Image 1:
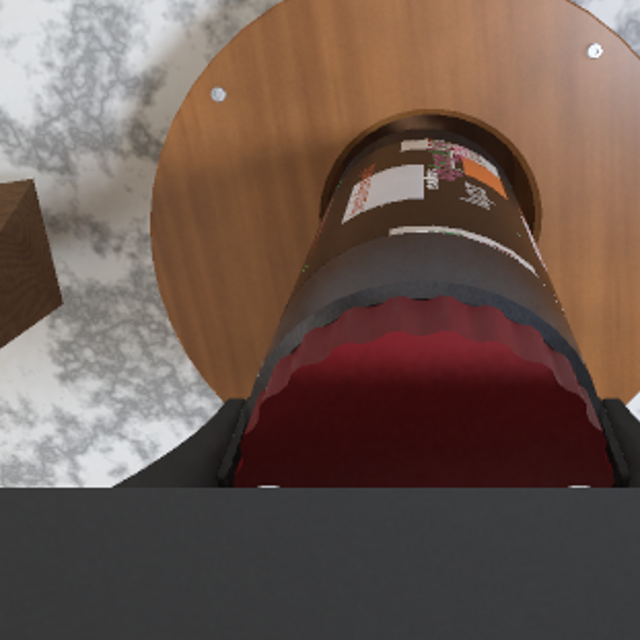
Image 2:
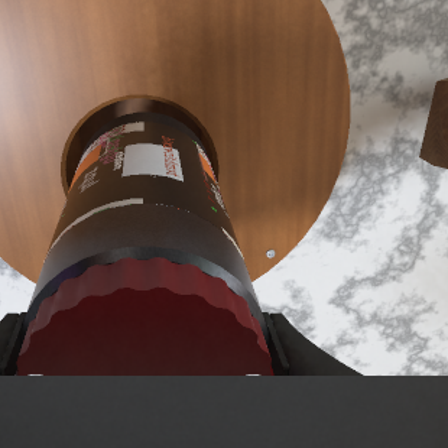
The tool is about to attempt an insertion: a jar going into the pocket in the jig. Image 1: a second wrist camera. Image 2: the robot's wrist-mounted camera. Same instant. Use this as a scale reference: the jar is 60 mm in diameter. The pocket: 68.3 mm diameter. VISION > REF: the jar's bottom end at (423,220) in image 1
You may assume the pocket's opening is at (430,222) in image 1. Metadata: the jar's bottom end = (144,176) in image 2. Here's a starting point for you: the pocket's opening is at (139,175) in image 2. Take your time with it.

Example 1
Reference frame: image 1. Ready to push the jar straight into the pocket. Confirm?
Yes. It's lined up and straight, so push it straight in.
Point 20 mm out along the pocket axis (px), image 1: (431,242)
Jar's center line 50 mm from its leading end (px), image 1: (423,277)
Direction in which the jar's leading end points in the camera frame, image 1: [0.00, -0.40, 0.92]
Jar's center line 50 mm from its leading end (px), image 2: (144,222)
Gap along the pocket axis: 0.2 mm
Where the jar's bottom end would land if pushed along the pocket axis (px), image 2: (144,176)
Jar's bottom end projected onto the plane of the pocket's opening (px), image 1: (423,220)
